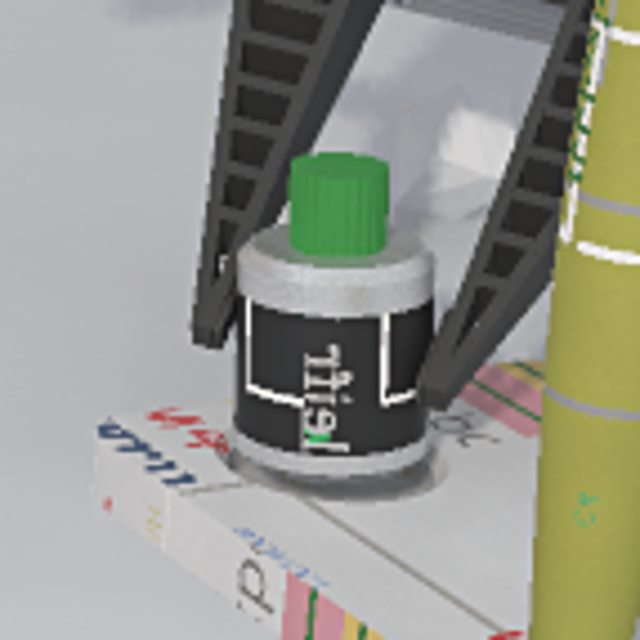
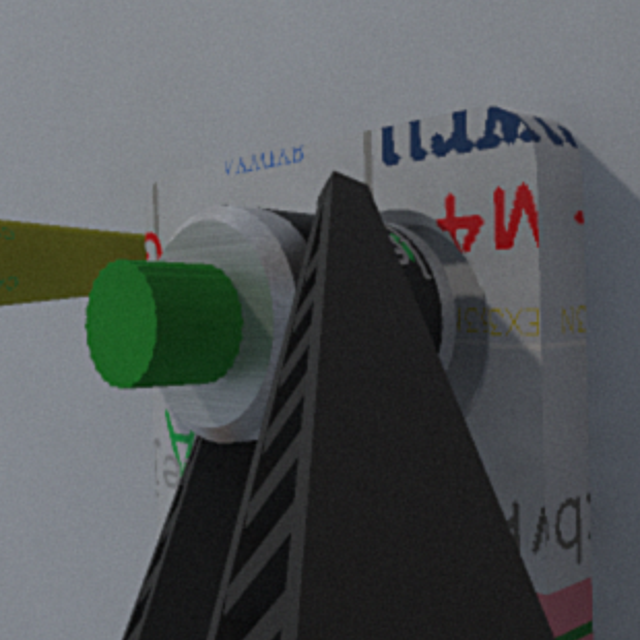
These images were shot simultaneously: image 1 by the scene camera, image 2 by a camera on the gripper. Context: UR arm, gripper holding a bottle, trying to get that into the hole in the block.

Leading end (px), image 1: x=330, y=454
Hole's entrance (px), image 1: x=332, y=457
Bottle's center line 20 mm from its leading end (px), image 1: x=334, y=328
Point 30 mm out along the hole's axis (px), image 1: x=352, y=270
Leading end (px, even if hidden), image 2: x=384, y=323
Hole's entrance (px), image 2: x=394, y=330
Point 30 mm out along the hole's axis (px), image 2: x=229, y=342
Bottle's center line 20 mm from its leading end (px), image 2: x=284, y=323
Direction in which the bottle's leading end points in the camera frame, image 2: [0.69, -0.01, 0.72]
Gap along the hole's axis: 1.0 mm
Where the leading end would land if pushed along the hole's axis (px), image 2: x=389, y=322
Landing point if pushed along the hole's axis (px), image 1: x=329, y=460
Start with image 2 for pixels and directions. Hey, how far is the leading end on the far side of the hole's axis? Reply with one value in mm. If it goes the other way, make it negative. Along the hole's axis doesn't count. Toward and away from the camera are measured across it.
1.0
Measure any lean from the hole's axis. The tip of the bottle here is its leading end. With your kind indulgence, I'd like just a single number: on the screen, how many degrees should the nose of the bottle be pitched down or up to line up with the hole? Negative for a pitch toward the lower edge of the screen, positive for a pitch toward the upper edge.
+2°
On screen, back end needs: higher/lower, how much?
Lower, 2°
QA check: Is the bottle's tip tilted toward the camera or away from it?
The tip is tilted 3° away from the camera.
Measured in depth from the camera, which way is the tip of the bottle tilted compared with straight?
Away from the camera
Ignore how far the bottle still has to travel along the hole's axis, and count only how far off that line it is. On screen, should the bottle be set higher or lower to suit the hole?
lower
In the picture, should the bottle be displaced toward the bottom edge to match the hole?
Yes
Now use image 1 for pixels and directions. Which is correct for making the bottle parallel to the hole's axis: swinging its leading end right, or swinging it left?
Left
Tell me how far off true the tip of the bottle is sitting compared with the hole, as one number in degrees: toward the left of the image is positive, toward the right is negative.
-4°
